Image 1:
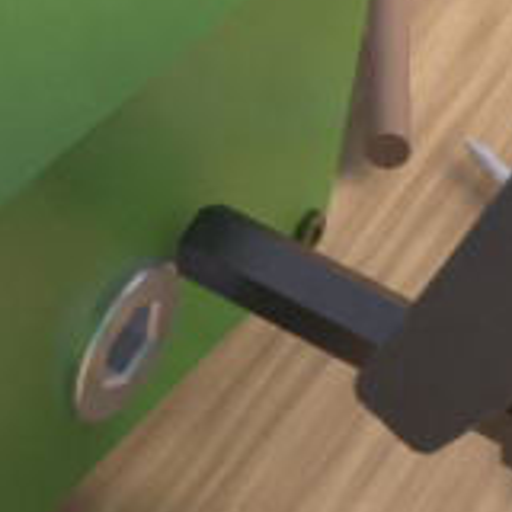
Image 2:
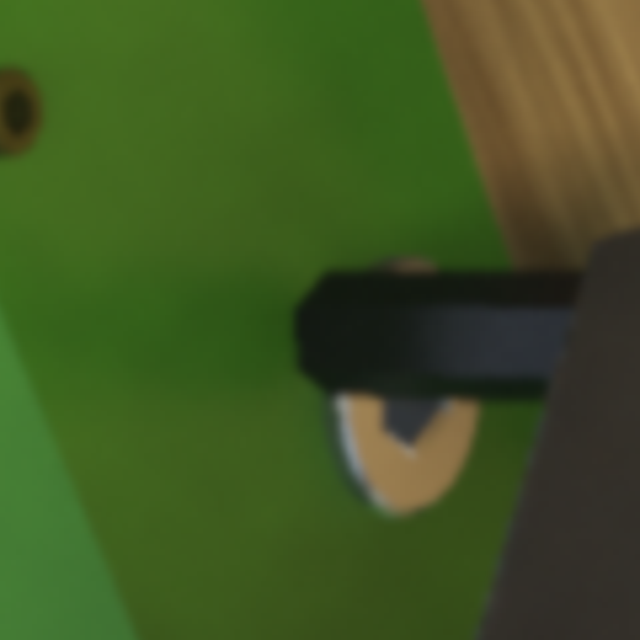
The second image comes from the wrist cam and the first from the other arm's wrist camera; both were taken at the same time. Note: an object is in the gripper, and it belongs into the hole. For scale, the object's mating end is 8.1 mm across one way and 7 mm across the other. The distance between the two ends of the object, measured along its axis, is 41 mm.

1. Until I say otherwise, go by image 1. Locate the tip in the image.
(196, 236)
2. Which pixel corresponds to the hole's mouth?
(131, 345)
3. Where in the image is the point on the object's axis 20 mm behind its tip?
(379, 331)
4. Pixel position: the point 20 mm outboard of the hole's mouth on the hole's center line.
(313, 443)
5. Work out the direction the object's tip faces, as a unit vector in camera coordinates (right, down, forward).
[-0.79, -0.45, 0.42]
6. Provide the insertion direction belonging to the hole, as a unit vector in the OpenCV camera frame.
[-0.79, -0.45, 0.42]
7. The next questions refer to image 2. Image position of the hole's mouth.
(415, 384)
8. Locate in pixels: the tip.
(321, 332)
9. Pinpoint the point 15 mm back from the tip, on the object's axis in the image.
(525, 336)
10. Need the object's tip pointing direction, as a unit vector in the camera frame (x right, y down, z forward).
[-0.89, 0.06, 0.46]
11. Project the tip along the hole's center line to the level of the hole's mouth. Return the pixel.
(319, 332)
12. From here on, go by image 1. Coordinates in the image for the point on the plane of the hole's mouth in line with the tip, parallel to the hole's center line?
(194, 235)
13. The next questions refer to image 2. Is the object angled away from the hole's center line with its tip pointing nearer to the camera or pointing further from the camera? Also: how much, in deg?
0°
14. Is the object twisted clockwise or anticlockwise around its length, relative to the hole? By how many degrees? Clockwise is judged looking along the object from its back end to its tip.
0°
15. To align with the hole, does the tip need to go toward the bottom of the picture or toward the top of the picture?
Down
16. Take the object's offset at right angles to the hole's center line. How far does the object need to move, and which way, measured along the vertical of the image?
3.2 mm toward the bottom
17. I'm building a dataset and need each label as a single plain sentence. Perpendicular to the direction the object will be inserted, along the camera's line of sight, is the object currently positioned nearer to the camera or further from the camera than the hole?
It is positioned nearer to the camera.
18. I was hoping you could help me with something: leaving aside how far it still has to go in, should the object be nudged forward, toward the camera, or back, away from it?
back
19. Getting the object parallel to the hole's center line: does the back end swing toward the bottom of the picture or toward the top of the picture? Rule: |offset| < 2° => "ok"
ok
